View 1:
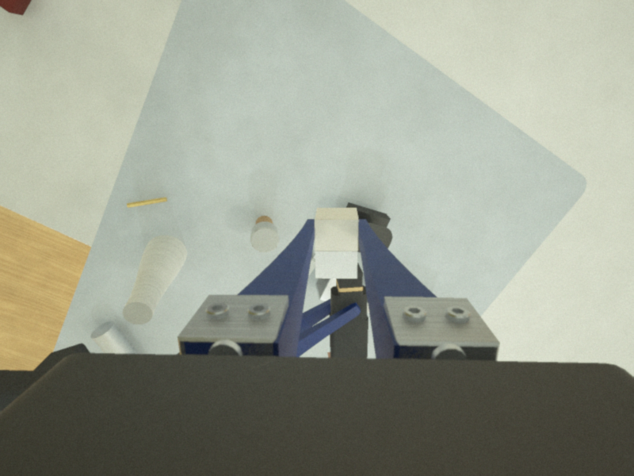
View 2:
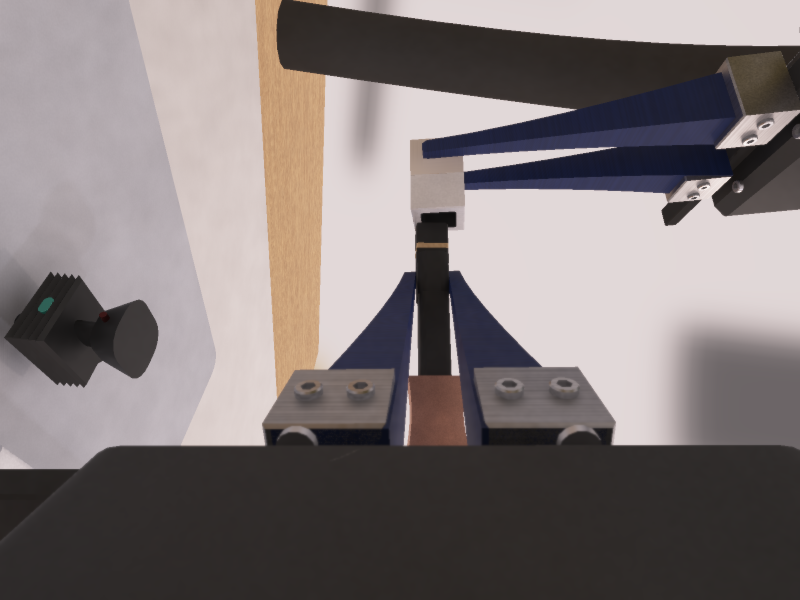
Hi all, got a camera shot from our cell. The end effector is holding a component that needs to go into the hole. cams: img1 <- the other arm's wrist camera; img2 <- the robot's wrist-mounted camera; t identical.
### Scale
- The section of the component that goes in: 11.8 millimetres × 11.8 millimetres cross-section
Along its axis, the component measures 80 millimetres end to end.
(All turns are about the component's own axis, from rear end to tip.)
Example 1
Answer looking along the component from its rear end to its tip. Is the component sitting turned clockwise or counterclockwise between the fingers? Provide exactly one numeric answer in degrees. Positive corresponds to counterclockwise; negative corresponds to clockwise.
-5.0
